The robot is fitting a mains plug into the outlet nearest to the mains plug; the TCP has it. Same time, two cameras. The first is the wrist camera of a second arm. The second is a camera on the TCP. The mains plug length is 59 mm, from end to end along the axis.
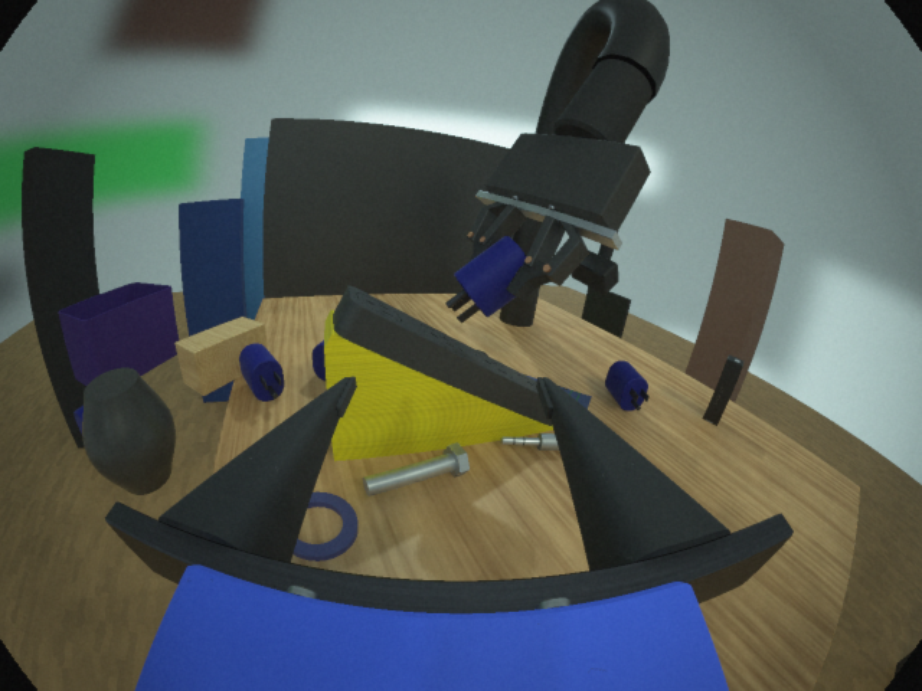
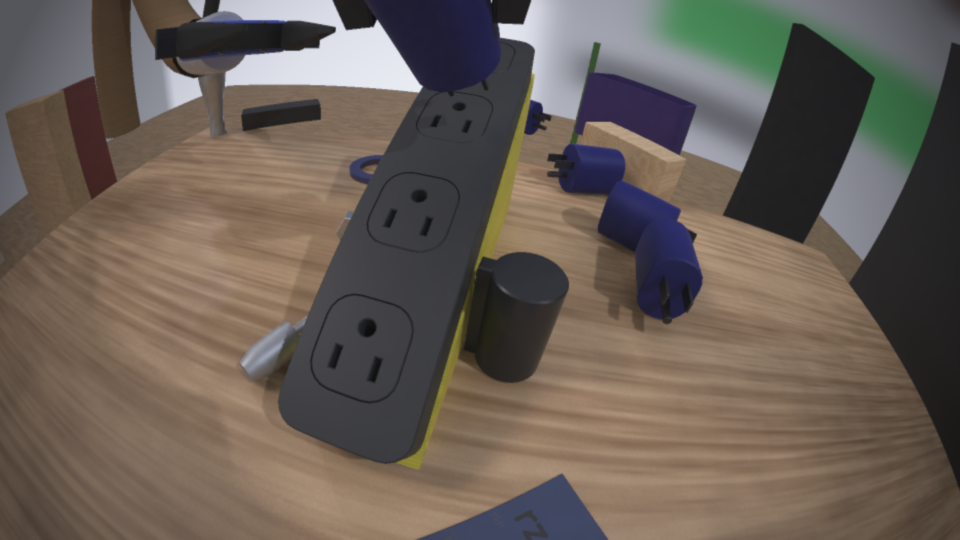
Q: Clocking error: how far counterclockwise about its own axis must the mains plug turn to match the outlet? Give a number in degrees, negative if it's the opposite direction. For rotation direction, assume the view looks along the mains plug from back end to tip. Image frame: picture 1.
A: -15

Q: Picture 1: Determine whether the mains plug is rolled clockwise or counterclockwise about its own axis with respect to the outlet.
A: counterclockwise

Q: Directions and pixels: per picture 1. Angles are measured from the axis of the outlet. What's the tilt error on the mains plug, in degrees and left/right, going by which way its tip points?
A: 21° left

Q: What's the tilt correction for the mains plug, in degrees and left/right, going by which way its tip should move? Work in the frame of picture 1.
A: 21° right

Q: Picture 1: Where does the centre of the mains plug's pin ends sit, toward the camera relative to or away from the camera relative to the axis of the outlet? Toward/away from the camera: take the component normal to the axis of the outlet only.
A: away

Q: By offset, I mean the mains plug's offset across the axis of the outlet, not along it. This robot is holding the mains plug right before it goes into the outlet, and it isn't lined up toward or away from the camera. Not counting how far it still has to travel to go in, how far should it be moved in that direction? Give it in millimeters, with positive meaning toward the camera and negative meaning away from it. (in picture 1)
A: +3.6 mm

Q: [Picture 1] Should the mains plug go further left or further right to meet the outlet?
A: right

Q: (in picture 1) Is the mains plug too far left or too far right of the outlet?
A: left

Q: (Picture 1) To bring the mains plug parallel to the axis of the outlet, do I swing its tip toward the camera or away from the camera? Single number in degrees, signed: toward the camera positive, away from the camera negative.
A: 1

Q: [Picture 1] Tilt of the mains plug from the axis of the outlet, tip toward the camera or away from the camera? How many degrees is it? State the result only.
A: away, 1 degree
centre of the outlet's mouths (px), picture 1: (441,338)
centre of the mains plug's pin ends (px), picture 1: (451,310)
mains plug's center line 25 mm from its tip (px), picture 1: (481,288)
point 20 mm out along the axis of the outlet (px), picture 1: (457,313)
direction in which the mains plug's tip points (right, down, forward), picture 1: [-0.80, 0.59, 0.15]
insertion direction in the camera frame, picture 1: [-0.53, 0.83, 0.16]
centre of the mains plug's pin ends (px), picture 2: (469,76)
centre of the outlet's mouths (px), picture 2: (455,115)
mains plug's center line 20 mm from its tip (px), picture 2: (453,41)
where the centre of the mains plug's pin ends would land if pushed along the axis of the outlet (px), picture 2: (468,113)
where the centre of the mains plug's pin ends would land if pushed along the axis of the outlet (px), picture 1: (436,334)

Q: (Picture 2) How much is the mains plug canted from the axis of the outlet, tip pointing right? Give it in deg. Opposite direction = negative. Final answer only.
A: 15
